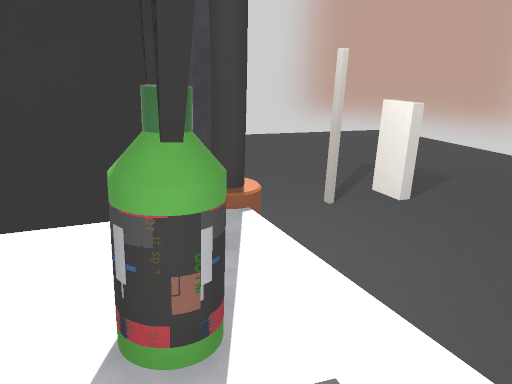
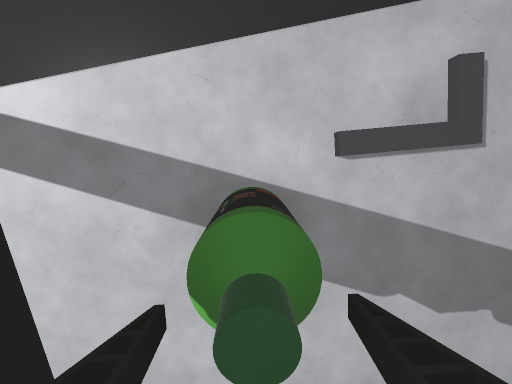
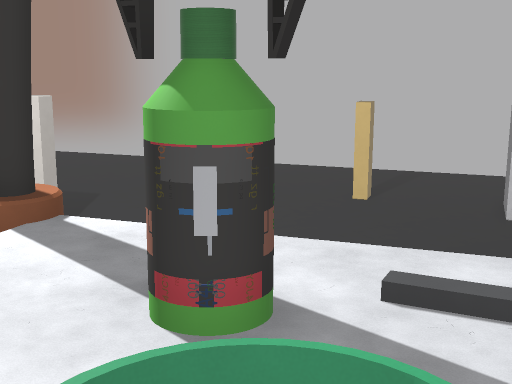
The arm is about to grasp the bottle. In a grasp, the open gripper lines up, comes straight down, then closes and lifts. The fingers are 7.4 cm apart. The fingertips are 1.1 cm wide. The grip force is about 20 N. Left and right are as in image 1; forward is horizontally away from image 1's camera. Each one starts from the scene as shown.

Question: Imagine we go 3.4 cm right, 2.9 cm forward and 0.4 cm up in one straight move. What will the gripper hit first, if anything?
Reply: Nothing

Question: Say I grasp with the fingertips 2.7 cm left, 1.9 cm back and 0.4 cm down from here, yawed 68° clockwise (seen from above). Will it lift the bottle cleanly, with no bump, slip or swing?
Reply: No

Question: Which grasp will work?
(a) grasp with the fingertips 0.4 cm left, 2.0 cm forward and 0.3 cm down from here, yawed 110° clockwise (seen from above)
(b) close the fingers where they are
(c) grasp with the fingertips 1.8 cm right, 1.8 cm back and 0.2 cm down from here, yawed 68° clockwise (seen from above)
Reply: (b)

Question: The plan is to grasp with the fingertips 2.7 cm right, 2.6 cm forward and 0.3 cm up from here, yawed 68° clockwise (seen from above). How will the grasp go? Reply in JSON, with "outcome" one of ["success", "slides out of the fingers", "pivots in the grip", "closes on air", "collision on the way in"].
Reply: {"outcome": "collision on the way in"}

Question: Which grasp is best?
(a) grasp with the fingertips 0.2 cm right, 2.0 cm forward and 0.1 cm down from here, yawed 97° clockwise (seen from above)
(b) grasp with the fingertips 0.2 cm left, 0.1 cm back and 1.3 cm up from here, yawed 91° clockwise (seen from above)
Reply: (b)

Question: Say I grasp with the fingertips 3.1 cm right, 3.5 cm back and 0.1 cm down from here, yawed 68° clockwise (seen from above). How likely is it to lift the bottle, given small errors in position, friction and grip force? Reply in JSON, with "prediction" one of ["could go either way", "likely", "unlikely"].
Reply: {"prediction": "unlikely"}

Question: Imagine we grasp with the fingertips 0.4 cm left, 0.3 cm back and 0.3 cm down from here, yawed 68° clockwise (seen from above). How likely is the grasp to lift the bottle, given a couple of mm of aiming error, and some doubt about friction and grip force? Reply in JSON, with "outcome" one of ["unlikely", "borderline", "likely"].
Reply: {"outcome": "likely"}
